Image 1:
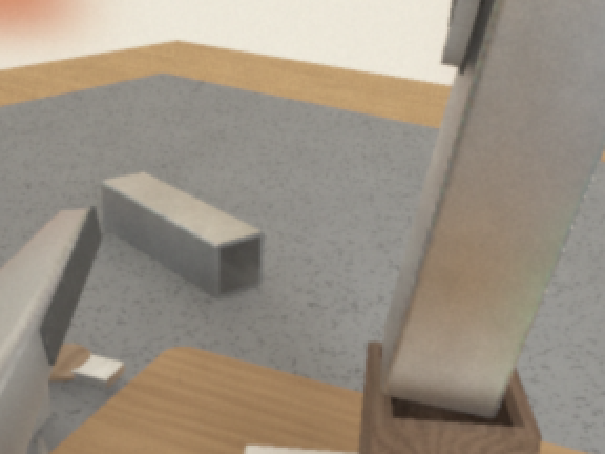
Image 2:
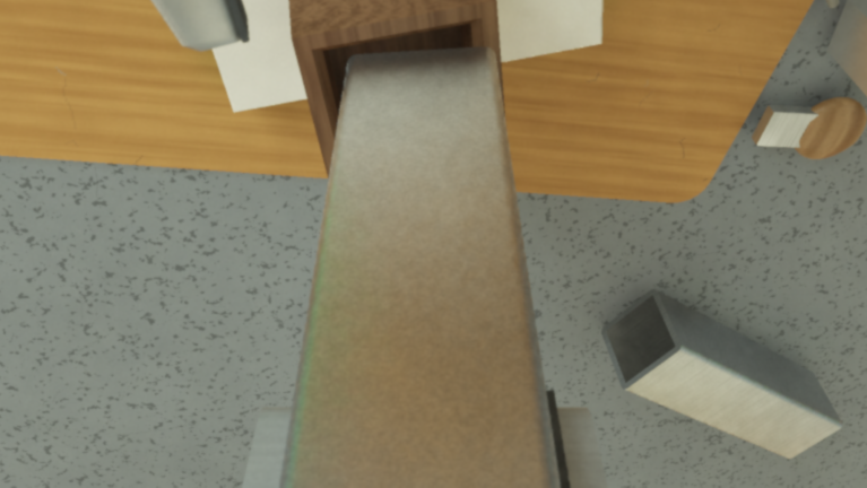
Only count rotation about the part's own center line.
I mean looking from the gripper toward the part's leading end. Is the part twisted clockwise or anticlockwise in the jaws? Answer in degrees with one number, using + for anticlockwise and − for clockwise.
4

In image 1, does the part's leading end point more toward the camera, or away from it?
Away

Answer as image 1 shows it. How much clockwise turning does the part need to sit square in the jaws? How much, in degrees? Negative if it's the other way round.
4

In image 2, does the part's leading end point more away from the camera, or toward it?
Away
